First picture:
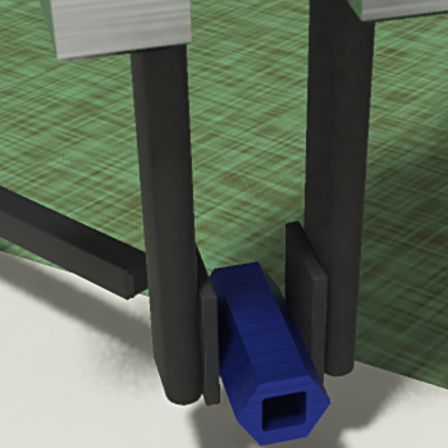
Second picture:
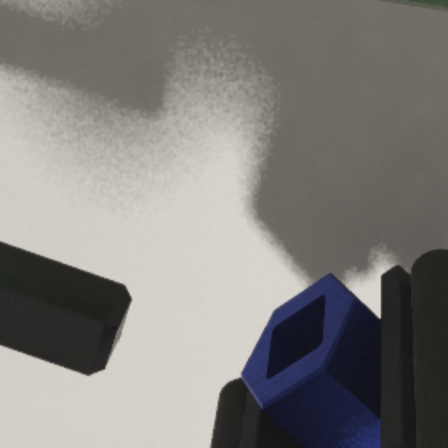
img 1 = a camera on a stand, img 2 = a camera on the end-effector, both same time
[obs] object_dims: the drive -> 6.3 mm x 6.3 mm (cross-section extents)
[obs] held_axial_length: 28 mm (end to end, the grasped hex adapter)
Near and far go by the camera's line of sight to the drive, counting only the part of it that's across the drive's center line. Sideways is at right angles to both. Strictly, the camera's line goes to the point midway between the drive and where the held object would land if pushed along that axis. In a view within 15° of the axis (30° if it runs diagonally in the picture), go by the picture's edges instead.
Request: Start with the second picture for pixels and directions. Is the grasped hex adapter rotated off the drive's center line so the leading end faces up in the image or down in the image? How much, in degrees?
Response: up, 19 degrees

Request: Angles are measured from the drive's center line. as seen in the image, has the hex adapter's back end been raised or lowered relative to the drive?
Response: it's been lowered.

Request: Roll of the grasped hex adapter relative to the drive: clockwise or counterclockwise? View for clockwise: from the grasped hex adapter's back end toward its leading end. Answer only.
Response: counterclockwise

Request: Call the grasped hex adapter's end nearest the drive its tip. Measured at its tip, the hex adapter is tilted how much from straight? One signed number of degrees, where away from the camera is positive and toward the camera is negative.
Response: -27°

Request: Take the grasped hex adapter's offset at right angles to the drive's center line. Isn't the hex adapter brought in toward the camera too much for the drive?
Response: Yes
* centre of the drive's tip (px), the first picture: [142, 279]
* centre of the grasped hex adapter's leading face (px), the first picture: [236, 294]
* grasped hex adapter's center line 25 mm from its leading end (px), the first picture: [277, 396]
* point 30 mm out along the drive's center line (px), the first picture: [275, 342]
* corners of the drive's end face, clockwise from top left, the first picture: [129, 272], [152, 259], [155, 286], [132, 299]
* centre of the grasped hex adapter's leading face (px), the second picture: [296, 336]
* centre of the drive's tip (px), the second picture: [118, 333]
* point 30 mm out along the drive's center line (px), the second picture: [422, 439]
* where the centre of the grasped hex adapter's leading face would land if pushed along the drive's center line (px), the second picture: [135, 280]
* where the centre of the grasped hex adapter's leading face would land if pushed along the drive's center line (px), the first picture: [170, 264]

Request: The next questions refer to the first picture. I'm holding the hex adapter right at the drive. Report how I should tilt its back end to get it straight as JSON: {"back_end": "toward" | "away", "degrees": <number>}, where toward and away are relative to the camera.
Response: {"back_end": "away", "degrees": 20}

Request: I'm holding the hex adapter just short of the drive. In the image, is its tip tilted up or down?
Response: Up
